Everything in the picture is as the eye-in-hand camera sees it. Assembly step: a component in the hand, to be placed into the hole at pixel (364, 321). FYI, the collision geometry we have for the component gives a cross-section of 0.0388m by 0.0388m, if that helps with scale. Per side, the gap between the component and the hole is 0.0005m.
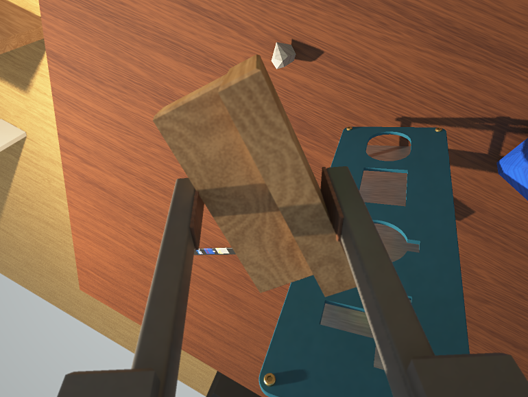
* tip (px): (302, 268)
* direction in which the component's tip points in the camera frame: [0.45, 0.81, 0.37]
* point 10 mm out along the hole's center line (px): (364, 309)
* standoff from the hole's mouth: 42.1 mm
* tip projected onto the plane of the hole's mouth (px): (310, 325)
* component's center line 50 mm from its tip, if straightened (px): (289, 171)
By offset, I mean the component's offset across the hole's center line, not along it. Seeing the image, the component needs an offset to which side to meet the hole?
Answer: The right
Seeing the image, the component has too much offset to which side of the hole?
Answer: The left
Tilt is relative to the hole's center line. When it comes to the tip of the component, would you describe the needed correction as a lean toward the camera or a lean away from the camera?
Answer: Away
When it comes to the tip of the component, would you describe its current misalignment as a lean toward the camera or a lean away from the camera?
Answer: Toward
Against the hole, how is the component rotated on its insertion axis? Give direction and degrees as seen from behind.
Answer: Anticlockwise 23°
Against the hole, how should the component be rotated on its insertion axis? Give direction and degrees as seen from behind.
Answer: Clockwise 23°
